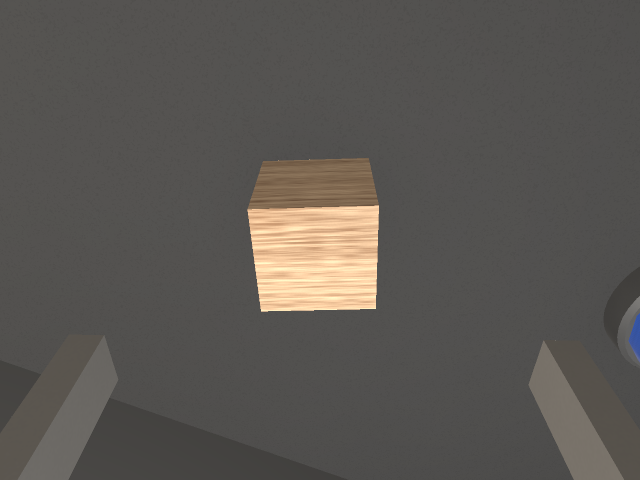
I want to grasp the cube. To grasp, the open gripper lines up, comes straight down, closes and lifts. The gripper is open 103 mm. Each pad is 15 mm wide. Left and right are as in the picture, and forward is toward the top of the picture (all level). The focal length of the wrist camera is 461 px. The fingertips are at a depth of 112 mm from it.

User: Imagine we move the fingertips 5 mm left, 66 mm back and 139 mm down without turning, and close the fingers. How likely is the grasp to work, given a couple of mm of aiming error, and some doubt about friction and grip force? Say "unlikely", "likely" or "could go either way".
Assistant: likely
